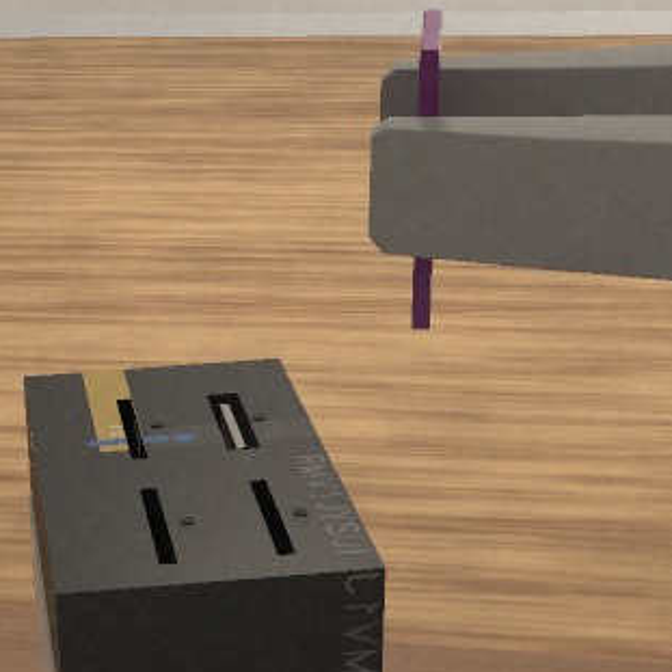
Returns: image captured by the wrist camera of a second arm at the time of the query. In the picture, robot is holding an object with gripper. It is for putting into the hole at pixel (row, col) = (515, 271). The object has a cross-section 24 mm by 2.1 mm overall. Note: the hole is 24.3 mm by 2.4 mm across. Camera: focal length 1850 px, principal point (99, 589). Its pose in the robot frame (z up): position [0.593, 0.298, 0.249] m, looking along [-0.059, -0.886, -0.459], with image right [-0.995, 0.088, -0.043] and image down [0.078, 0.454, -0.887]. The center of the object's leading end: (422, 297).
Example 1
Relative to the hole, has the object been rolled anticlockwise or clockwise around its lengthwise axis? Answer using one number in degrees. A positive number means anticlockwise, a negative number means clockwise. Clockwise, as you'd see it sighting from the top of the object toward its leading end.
-15
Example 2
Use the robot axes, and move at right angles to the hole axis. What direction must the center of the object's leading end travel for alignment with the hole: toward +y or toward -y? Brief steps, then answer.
Move to the right ≈ -18.8 mm, along [-0.98, 0.21, 0.00]
Move away from the viewer ≈ 10.3 mm, along [-0.21, -0.98, 0.00]
y: -18.8 × 0.21 + 10.3 × -0.98 = -14.0 mm
Final answer: -y
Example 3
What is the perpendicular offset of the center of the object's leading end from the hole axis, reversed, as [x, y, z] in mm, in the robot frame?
[16.2, -14.0, 0.0]
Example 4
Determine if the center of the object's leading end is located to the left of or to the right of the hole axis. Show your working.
Leading end at (422, 297), hole at (271, 515)
Gap along the axis ≈ 34.6 mm
Pushed straight in, it lands at (412, 551)
Its miss has a component of 141.7 px to the right
Scale that way ≈ 7.52 px/mm
Offset = 141.7 / 7.52 = 18.8 mm
Final answer: Right
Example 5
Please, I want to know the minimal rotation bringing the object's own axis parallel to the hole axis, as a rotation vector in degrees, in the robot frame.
[0, 0, 0]
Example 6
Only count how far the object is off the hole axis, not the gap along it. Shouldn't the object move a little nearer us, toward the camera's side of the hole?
No
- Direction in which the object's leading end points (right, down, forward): [0.05, 0.89, 0.46]
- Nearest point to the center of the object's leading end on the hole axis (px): (271, 271)
